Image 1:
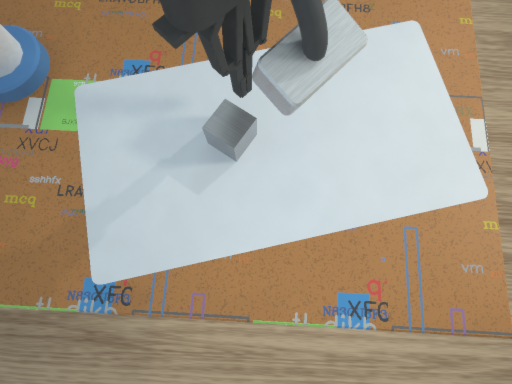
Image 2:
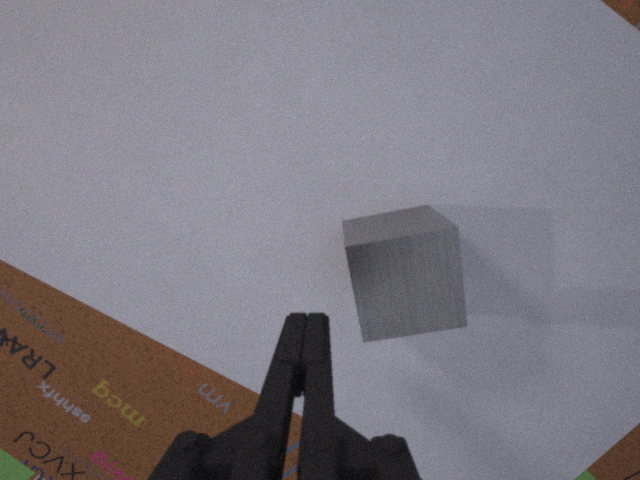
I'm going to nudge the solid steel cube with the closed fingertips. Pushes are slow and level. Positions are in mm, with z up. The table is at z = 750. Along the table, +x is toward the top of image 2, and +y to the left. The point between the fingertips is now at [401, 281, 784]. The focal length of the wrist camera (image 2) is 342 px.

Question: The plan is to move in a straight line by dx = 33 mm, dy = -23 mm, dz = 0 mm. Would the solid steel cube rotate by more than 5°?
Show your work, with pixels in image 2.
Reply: The push goes from [307, 328] to [371, 249].
In image 2, it goes mostly up.
The center of mass is at [397, 268]. Projected to the push's height, it's at [405, 283].
The push's line passes left of the center of mass.
Pushing up, left of the center of mass, turns it clockwise.
Answer: Yes.

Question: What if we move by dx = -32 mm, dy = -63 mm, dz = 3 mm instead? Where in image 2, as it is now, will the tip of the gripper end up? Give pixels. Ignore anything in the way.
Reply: [463, 405]
